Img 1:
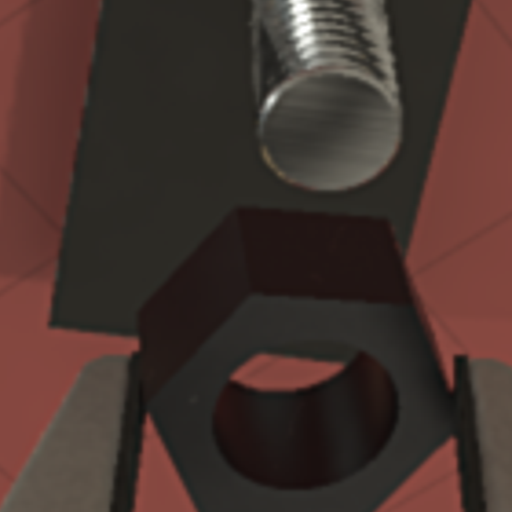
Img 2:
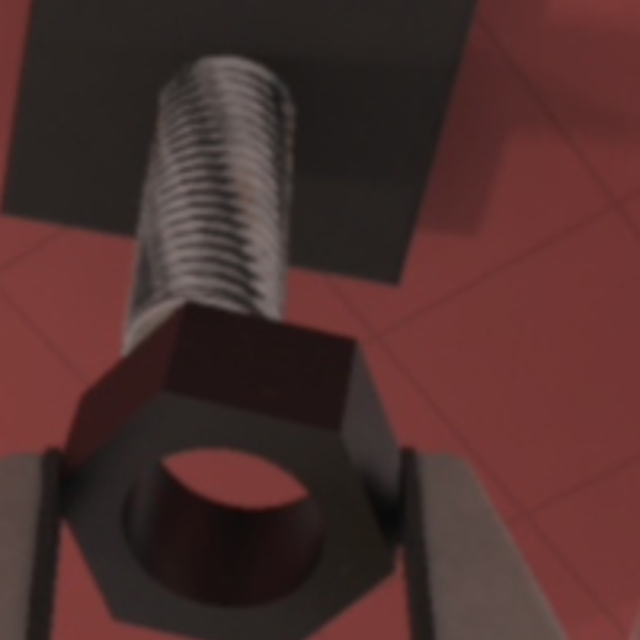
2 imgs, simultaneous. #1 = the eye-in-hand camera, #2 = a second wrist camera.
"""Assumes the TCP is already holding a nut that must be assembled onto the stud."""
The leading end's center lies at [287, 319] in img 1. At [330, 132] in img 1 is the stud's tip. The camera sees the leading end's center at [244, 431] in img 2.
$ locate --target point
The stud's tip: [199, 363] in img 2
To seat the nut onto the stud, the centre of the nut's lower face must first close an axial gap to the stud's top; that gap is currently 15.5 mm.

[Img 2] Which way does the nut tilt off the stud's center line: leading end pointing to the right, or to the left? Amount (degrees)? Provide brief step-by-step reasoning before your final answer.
Leading end at [244, 431]
10 mm back along its center line: [223, 528]
If it were straight, that would be at [237, 529]
The difference has a component of 14.7 px to the left
At about 16.03 px/mm, that's 14.7 / 16.03 = 0.9 mm
Its rear end leans asin(0.9 / 10) = 5° that way, so its leading end points to the right
=> Right, 5°

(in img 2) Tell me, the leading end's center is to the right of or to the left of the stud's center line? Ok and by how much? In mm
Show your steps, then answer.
Leading end at [244, 431], stud at [199, 363]
Gap along the axis ≈ 15.5 mm
Pushed straight on, it lands at [254, 297]
Its miss has a component of 49.0 px to the right
Scale that way ≈ 13.81 px/mm
Offset = 49.0 / 13.81 = 3.5 mm
=> Right, 3.5 mm

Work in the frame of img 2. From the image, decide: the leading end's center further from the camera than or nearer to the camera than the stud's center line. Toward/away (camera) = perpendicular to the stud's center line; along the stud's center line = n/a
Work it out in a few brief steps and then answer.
Img 2: leading end at [244, 431], stud at [199, 363]
Img 1: leading end at [287, 319], stud at [330, 132]
Let g be the gap along the axis, d the offset away from img 2's camera, and s the offset to the right in img 2
s ≈ 3.5 mm
In img 2 it looks 4.1 mm out along the axis: 0.59 g + 0.8 d - 0.01 s = 4.1
In img 1 it looks 13.0 mm out along the axis: 0.54 g - 0.83 d - 0.15 s = 13.0
Solving: g = 15.5 mm, d = -6.2 mm
=> Nearer
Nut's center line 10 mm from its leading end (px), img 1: [306, 414]
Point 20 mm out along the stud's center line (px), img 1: [347, 289]
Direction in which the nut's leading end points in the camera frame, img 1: [-0.14, -0.38, 0.91]
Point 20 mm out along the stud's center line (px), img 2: [180, 542]
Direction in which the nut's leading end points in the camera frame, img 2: [0.14, -0.55, 0.82]
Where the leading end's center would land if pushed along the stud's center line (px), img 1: [280, 196]
